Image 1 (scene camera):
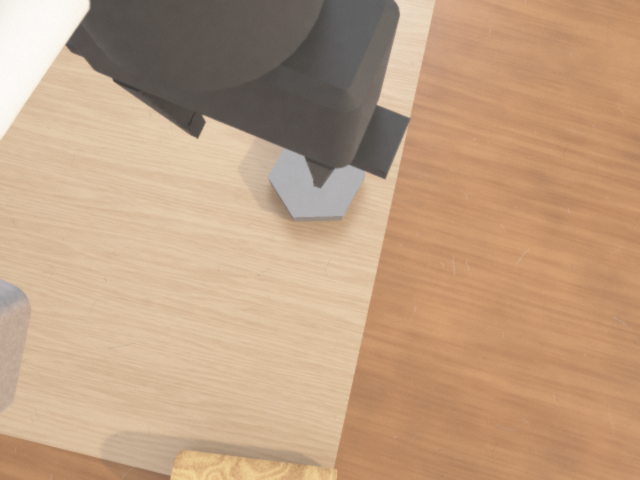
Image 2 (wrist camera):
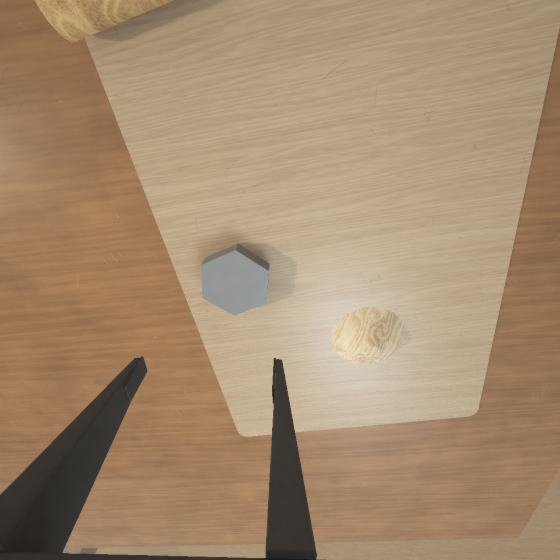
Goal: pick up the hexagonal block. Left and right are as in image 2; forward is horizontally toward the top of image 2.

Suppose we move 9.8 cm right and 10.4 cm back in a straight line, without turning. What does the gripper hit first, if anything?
Nothing
